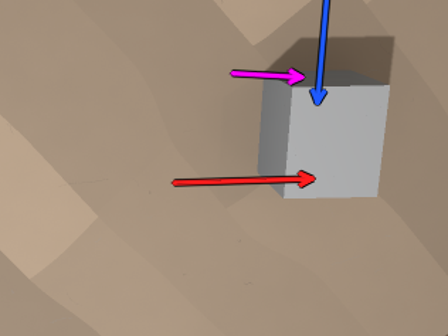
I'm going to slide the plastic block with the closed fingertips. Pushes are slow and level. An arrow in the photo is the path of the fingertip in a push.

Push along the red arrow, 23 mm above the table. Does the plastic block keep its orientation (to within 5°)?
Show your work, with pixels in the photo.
The push goes from (174, 182) to (311, 178).
In the photo, it goes mostly right.
The center of mass is at (318, 132).
The push's line passes below the center of mass.
Pushing right, below the center of mass, turns it counterclockwise.
Answer: No.
